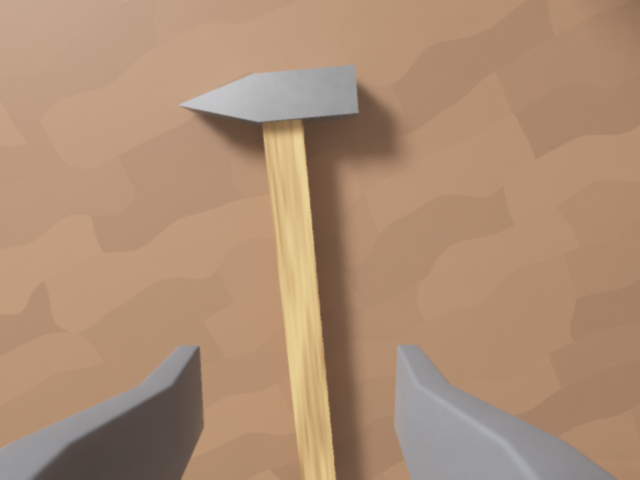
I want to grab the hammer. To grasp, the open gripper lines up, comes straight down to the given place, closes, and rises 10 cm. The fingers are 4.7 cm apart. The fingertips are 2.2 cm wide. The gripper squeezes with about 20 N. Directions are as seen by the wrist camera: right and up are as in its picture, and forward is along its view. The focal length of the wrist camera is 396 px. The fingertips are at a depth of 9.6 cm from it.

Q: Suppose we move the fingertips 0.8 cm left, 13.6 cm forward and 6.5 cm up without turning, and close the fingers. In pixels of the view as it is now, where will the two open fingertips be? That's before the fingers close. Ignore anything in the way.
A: (257, 190) and (337, 191)

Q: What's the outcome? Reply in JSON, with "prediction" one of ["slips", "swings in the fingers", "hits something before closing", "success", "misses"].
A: {"prediction": "success"}

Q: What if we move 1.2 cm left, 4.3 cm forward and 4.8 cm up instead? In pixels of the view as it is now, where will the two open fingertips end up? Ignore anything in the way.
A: (203, 204) and (337, 204)

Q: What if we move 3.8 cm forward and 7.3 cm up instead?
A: (235, 131) and (374, 132)
